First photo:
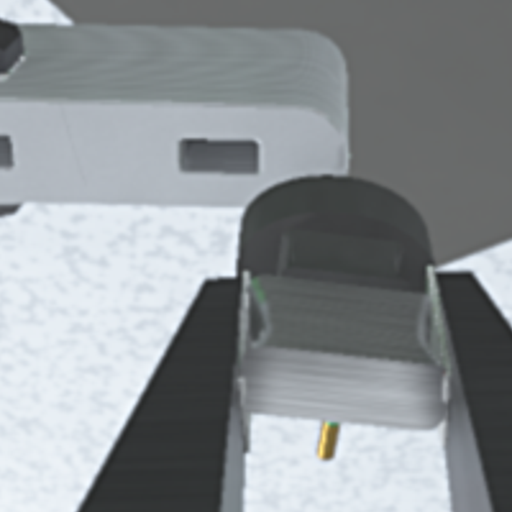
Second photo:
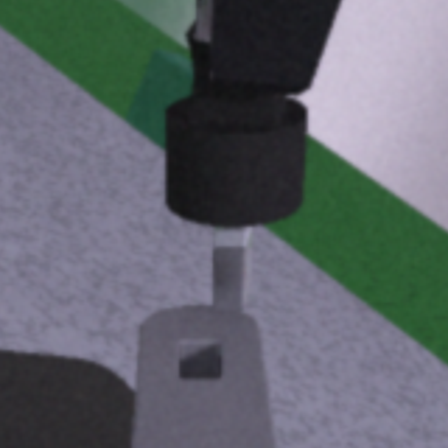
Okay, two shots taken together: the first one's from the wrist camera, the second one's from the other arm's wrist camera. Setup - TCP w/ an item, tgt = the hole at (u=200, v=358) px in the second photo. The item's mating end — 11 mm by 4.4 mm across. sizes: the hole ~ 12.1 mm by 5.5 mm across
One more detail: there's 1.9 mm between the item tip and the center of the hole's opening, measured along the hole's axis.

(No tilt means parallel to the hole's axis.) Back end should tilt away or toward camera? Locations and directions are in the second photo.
toward

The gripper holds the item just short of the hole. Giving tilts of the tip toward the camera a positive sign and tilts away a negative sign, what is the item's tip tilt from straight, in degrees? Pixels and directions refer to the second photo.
+2°

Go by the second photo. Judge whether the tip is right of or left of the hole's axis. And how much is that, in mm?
4.1 mm right

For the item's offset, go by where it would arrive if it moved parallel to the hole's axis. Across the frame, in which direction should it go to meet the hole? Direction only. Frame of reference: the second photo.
left

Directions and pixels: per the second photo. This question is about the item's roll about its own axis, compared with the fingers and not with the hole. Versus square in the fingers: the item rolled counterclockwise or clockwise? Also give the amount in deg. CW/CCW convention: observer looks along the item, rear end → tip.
10° clockwise

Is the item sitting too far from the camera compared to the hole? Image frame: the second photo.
Yes

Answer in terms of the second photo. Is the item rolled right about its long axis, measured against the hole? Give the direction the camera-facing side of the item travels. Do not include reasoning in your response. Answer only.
no

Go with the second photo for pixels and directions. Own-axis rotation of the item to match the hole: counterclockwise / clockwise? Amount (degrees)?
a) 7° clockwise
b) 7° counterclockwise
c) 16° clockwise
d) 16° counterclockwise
b

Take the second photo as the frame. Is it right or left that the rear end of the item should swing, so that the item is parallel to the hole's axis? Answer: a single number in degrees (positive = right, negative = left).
0
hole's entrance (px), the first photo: [219, 157]
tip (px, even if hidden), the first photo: [331, 194]
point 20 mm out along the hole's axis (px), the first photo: [206, 216]
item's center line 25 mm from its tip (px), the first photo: [337, 276]
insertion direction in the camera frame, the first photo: [0.00, -0.52, 0.85]
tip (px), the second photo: [231, 297]
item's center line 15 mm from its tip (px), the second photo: [234, 189]
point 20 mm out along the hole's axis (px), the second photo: [201, 206]
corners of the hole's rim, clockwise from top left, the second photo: [179, 340], [219, 340], [222, 378], [179, 378]
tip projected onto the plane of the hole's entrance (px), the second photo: [231, 310]
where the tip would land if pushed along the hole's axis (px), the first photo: [331, 188]

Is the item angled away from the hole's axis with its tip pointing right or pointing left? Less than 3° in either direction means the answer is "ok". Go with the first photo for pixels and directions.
ok

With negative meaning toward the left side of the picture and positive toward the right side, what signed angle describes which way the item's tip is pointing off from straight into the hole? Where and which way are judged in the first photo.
-2°
